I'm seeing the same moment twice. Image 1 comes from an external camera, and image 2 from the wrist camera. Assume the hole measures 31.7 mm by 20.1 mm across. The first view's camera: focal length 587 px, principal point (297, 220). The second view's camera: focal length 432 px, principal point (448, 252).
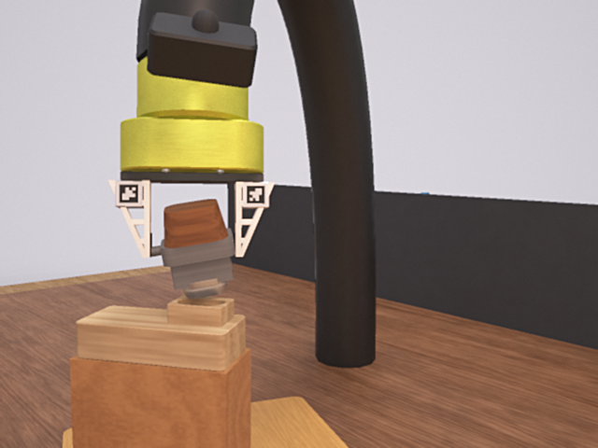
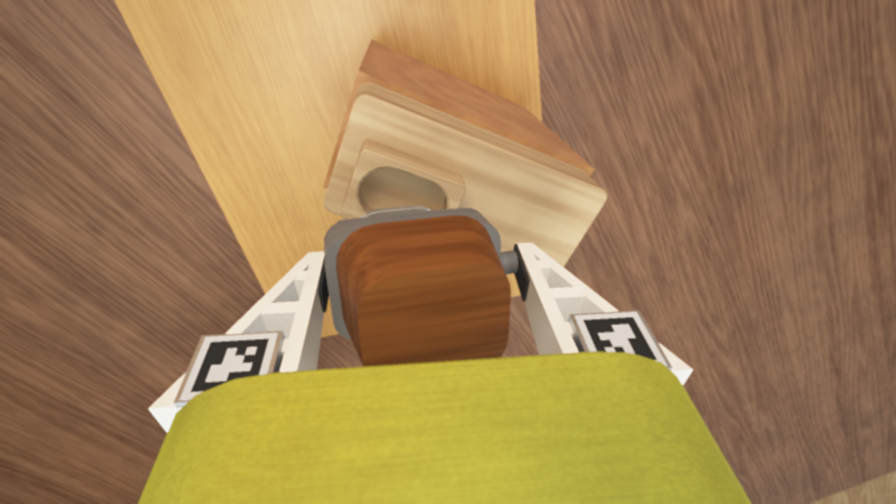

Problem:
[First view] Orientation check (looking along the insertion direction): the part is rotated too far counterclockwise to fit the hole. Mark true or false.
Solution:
True
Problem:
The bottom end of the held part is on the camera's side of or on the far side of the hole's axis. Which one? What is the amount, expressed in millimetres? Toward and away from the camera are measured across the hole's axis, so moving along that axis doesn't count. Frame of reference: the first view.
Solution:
8.8 mm to the far side
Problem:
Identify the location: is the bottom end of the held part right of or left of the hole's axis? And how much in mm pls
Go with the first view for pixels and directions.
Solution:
3.2 mm right
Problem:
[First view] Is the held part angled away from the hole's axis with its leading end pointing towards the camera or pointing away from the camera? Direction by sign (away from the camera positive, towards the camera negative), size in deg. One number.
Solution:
6
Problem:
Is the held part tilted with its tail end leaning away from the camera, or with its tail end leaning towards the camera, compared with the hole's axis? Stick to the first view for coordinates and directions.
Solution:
towards
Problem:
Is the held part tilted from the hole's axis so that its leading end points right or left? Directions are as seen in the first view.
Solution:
right
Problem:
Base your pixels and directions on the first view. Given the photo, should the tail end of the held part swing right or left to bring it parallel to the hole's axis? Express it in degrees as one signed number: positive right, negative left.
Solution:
9
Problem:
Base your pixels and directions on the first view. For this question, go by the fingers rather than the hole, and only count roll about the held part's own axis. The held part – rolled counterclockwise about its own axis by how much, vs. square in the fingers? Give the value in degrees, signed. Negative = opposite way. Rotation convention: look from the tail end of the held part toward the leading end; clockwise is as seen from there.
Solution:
1
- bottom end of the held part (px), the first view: (206, 292)
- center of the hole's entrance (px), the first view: (201, 301)
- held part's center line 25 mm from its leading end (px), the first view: (199, 257)
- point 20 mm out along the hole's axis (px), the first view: (201, 271)
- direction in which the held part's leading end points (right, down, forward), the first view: [0.13, 0.96, 0.23]
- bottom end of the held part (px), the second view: (395, 229)
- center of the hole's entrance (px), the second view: (403, 202)
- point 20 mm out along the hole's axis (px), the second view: (405, 229)
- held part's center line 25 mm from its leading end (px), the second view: (408, 260)
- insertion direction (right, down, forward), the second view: [-0.11, -0.52, 0.85]
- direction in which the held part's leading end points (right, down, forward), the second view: [-0.26, -0.41, 0.87]
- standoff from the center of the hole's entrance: 3.6 mm
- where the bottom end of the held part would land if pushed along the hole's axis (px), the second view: (395, 224)
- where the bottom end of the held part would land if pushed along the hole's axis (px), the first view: (206, 298)
